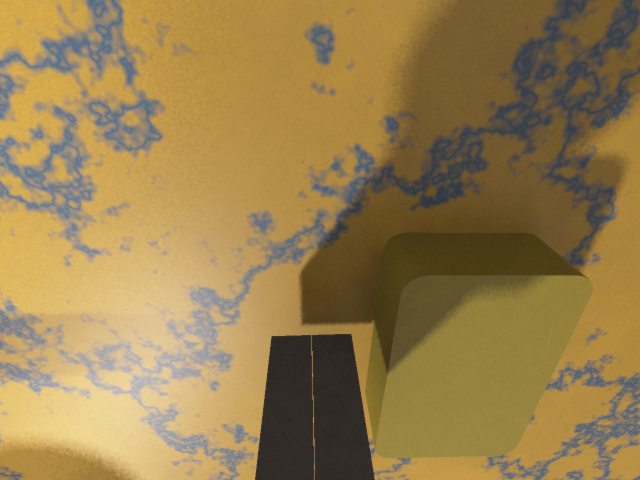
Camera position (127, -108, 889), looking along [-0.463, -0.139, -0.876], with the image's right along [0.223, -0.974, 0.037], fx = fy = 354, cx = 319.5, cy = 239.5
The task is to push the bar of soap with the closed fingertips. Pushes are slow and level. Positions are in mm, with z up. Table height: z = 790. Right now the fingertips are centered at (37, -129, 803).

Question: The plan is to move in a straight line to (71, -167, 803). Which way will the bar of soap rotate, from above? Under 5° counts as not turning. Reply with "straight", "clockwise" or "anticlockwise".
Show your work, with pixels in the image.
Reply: The push goes from (312, 357) to (456, 297).
In the image, it goes mostly right.
The center of mass is at (454, 353).
The push's line passes above the center of mass.
Pushing right, above the center of mass, turns it clockwise.
Answer: clockwise
